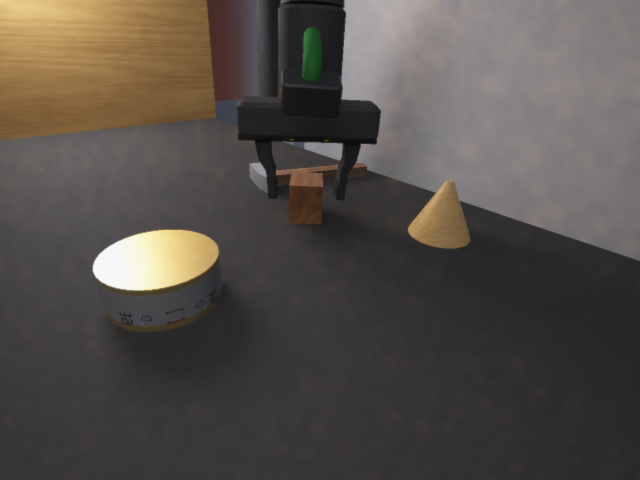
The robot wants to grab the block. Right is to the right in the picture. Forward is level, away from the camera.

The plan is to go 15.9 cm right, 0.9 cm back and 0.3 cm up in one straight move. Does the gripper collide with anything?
Yes.
